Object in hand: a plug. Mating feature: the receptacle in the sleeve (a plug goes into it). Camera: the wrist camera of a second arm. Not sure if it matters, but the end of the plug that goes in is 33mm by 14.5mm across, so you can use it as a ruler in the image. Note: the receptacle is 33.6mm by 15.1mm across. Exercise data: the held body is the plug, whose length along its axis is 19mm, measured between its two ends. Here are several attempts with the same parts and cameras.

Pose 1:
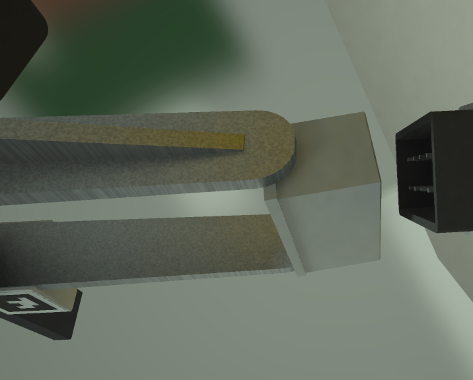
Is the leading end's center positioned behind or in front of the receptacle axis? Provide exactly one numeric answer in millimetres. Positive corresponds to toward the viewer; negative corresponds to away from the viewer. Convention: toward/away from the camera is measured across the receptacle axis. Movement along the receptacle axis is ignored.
-5.3
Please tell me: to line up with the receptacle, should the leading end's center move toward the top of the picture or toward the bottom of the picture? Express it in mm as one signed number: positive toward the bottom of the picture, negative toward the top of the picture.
-3.5
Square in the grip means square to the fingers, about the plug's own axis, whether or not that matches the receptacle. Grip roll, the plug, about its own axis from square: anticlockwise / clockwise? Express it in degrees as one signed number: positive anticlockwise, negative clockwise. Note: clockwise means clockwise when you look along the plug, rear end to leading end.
0.0
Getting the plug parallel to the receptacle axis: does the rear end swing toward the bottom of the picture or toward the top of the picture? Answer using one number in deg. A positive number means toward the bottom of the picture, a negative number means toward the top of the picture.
-6.7
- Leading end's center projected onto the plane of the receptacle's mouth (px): (408, 192)

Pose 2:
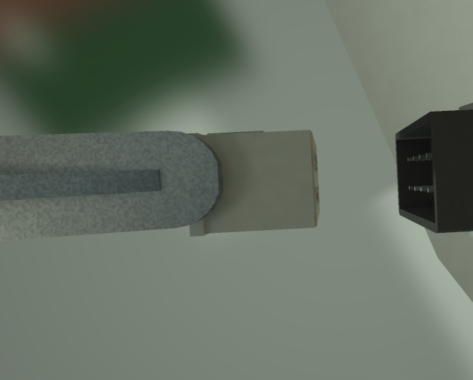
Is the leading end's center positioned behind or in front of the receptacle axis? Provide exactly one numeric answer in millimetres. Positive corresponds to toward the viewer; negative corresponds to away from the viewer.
0.0
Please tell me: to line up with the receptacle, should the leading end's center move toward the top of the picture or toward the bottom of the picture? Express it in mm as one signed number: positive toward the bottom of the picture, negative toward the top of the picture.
0.0
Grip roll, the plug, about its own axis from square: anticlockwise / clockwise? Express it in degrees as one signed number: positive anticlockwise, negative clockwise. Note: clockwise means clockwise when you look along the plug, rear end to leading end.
0.0
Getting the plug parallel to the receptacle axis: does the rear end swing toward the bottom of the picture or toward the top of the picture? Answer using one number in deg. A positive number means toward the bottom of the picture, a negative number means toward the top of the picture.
0.0
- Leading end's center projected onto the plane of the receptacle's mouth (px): (412, 173)

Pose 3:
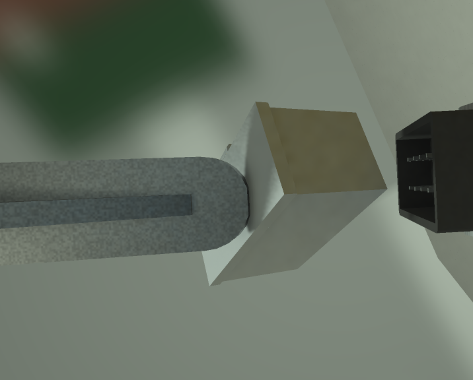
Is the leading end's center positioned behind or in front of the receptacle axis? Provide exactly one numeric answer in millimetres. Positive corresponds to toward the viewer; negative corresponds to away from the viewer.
-0.5
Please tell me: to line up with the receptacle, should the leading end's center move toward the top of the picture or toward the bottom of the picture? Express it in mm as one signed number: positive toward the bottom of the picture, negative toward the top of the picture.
-3.8
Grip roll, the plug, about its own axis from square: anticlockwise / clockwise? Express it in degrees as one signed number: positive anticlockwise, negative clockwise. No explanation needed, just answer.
29.6
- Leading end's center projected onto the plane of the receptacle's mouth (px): (412, 194)

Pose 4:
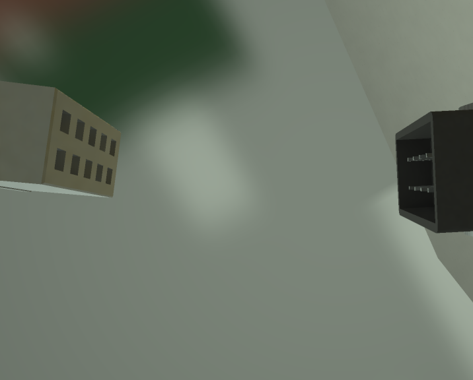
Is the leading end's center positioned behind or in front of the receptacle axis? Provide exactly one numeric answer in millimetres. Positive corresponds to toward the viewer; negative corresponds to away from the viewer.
-0.7
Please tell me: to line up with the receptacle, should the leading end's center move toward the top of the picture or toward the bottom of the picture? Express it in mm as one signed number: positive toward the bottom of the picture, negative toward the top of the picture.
6.8
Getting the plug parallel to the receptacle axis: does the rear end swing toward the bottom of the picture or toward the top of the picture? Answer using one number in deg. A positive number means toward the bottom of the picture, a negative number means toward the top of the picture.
9.0
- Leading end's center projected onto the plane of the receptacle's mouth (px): (409, 137)

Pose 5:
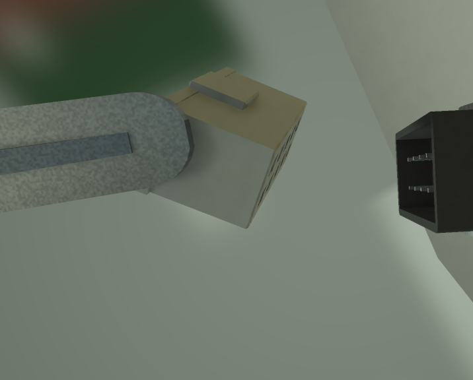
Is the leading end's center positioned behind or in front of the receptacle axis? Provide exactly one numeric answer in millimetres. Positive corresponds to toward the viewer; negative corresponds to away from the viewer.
-2.1
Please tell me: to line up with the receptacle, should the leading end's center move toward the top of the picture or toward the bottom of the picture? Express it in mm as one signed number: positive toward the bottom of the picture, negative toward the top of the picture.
4.3
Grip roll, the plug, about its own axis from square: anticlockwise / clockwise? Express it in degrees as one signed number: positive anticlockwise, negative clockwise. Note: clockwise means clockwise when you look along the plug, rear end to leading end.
-13.6
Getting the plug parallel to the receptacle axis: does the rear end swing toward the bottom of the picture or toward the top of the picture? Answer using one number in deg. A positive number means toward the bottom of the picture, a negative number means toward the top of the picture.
24.8
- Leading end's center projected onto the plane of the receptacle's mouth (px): (409, 150)

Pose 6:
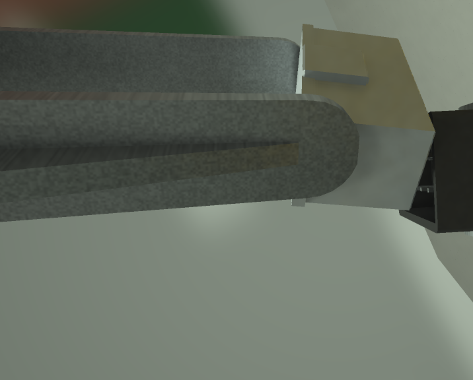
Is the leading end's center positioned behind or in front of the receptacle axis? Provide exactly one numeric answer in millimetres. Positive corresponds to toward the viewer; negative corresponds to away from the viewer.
4.2
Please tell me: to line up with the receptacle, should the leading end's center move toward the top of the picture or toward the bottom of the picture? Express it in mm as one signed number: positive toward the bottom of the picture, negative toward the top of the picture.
10.3
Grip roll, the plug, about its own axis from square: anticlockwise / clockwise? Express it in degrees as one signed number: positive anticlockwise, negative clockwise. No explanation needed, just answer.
-11.8
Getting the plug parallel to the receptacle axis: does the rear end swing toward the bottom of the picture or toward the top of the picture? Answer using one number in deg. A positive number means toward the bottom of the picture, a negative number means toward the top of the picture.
8.1
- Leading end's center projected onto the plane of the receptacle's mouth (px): (414, 115)

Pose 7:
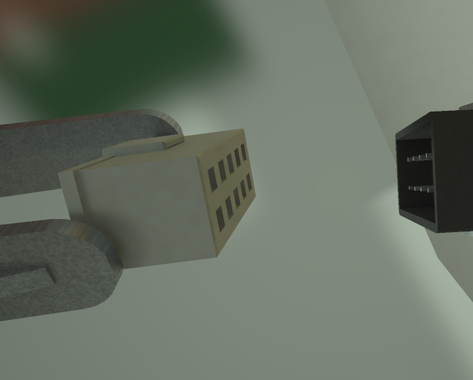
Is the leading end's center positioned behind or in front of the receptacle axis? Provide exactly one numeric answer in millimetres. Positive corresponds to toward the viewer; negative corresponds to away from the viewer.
5.6
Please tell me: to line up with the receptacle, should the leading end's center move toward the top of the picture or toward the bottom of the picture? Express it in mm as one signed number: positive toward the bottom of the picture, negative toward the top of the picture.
0.3
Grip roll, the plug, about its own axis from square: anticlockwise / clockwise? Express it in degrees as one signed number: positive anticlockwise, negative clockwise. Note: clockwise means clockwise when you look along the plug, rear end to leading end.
17.7
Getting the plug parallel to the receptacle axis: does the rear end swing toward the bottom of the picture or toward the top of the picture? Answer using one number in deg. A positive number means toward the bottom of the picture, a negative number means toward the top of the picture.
-4.4
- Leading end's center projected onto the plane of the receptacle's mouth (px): (417, 171)

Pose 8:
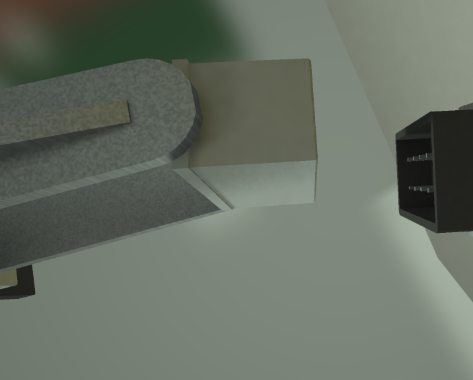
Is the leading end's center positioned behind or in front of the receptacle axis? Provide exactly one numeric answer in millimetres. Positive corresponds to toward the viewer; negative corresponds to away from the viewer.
6.4
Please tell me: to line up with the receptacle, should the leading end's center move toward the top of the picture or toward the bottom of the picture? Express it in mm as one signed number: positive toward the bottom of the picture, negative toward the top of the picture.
6.1
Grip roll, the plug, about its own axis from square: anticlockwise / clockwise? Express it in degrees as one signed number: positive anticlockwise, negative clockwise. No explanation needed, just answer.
0.2
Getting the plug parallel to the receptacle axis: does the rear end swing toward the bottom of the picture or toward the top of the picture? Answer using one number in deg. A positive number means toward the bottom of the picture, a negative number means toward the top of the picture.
-0.5
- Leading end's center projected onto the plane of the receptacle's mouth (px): (417, 138)
